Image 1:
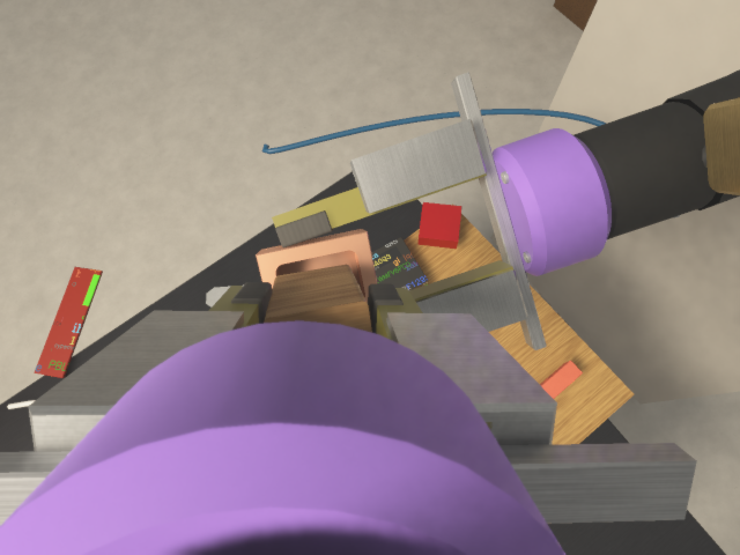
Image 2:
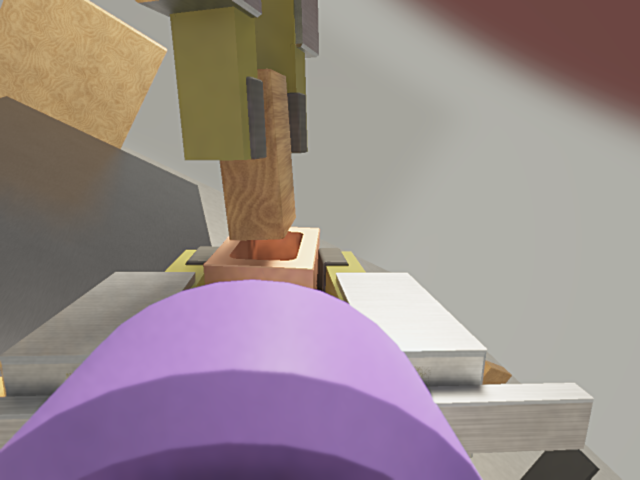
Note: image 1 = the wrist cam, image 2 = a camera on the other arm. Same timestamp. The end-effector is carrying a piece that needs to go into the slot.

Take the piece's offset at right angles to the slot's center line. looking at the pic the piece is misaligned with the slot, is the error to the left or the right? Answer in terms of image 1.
to the left
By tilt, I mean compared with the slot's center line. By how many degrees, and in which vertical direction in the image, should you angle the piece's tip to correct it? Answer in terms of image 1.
5° down
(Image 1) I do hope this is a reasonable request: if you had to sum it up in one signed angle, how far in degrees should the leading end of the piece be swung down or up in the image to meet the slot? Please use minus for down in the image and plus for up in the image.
-5°
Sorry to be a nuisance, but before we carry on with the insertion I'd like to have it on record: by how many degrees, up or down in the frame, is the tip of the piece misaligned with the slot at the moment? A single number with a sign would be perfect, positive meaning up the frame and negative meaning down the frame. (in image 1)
+5°
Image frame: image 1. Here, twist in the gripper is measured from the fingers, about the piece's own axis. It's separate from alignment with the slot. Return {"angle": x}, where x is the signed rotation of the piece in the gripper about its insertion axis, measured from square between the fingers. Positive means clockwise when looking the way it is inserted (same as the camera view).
{"angle": -10}
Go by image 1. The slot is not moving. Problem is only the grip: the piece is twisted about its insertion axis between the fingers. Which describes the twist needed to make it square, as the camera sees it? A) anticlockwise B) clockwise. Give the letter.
B
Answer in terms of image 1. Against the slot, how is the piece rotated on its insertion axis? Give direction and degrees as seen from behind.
Clockwise 2°
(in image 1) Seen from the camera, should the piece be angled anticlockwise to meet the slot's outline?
Yes
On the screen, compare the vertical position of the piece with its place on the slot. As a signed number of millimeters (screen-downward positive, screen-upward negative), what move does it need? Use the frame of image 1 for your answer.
-3 mm
